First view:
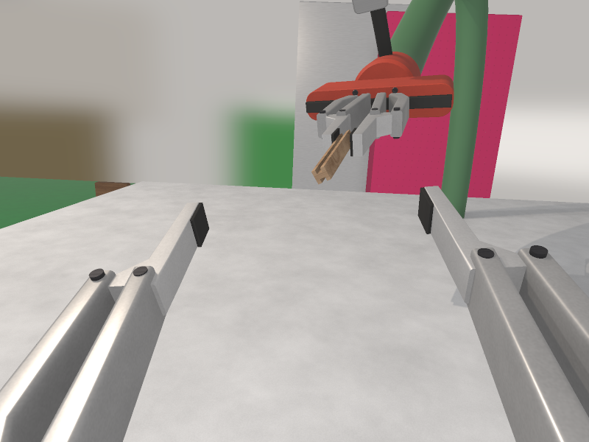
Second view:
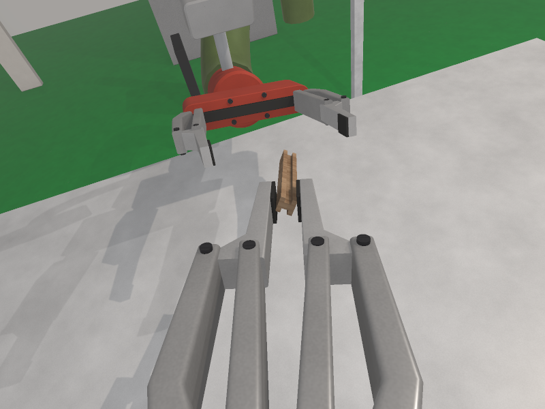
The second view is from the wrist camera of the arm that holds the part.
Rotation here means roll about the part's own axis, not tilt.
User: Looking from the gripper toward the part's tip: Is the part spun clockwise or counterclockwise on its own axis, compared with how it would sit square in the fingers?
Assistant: clockwise

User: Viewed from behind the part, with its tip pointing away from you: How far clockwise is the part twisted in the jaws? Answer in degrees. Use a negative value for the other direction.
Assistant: 24
